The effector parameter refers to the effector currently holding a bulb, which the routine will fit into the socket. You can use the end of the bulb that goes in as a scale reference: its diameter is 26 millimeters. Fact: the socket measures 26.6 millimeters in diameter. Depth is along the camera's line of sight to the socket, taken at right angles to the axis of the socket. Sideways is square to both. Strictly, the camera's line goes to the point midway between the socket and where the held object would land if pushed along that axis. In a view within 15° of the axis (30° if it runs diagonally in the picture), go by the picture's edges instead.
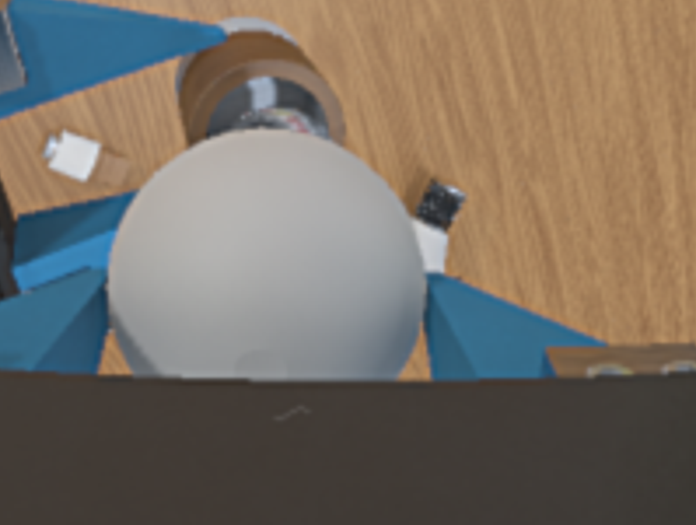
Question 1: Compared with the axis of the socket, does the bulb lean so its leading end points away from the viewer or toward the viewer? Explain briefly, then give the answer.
Leading end at (276, 164)
50 mm back along its center line: (267, 272)
If it were straight, that would be at (332, 286)
The difference has a component of 36.1 px toward the viewer
At about 5.57 px/mm, that's 36.1 / 5.57 = 6.5 mm
Its rear end leans asin(6.5 / 50) = 7° that way, so its leading end points away from the viewer
Answer: Away
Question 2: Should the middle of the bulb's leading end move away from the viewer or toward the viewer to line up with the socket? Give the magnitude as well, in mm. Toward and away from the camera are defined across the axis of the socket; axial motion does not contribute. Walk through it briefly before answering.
Leading end at (276, 164), socket at (267, 137)
Gap along the axis ≈ 9.4 mm
Pushed straight in, it lands at (268, 148)
Its miss has a component of 10.4 px away from the viewer
Scale that way ≈ 4.33 px/mm
Offset = 10.4 / 4.33 = 2.4 mm
Answer: 2.4 mm toward
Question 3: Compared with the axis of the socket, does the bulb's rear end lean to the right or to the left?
Left
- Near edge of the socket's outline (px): (243, 83)
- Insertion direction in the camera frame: [-0.20, -0.38, 0.90]
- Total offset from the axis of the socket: 2.6 mm
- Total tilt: 12°
